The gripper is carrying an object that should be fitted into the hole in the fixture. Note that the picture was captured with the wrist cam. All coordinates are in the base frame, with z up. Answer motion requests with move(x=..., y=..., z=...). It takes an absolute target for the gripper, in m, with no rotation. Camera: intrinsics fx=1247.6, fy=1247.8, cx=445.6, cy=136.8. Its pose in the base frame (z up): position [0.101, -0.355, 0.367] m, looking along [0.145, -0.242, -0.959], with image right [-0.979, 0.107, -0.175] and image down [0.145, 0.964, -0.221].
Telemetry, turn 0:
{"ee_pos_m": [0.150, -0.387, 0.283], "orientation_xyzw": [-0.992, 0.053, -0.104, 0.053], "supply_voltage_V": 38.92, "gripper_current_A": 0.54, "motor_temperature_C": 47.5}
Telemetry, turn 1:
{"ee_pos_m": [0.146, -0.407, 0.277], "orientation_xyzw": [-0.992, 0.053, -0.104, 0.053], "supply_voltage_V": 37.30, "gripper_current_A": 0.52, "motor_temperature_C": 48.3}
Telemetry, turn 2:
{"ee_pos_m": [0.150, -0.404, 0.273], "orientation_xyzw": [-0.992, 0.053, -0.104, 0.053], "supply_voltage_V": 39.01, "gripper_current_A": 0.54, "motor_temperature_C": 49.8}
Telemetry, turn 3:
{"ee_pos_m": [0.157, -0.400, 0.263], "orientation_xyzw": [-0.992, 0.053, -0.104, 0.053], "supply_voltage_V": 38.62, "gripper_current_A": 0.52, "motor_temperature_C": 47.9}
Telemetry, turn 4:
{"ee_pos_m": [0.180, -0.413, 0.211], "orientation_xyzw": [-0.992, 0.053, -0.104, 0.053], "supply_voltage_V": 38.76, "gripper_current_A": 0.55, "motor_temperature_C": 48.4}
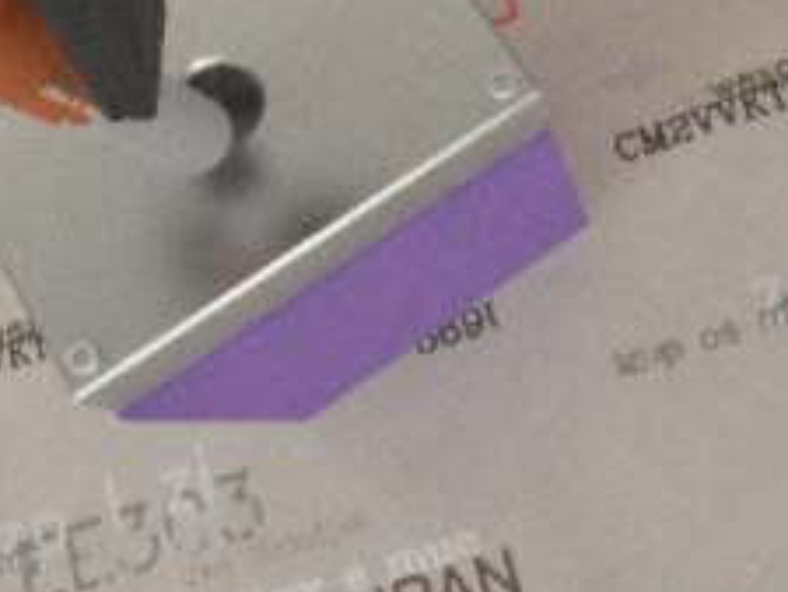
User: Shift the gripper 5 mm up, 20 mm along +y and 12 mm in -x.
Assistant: move(x=0.168, y=-0.393, z=0.216)

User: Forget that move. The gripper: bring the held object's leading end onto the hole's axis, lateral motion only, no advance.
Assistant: move(x=0.179, y=-0.423, z=0.210)
